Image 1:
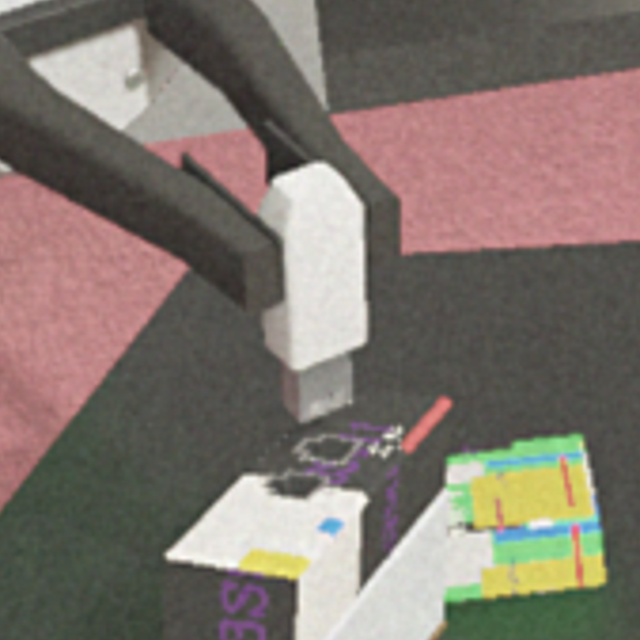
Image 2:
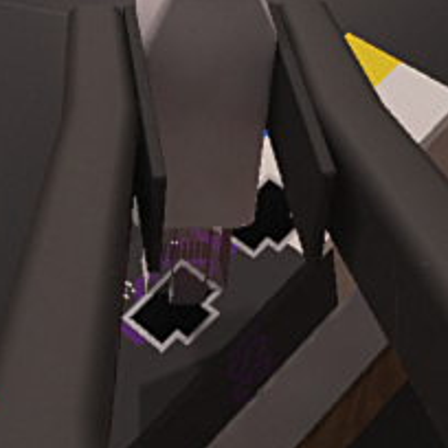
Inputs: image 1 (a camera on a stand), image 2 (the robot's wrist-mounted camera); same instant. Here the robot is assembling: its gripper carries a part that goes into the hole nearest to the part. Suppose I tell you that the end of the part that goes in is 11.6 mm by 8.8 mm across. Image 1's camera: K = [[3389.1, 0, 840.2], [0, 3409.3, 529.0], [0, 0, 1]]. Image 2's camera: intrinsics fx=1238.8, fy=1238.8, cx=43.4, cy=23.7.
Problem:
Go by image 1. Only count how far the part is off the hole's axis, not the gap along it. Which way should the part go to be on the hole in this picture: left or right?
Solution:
right
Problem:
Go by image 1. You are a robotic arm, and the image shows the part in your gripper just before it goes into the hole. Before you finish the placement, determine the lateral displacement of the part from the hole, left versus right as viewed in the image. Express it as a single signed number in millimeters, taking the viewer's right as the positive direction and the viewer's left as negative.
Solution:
-3.1 mm
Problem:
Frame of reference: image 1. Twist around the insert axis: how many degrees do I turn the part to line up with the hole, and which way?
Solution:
39°, counterclockwise
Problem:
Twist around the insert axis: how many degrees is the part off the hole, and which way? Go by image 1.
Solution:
39°, clockwise
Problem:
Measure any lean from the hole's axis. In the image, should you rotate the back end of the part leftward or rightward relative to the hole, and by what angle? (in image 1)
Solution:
Rightward, 4°
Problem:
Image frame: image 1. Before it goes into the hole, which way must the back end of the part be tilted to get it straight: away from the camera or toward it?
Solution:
The back end must be tilted 18° away from the camera.
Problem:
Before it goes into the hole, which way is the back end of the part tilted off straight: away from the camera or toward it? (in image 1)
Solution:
The back end is tilted 18° toward the camera.
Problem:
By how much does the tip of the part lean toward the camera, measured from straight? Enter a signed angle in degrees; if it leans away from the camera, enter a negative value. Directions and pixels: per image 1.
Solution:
-18°
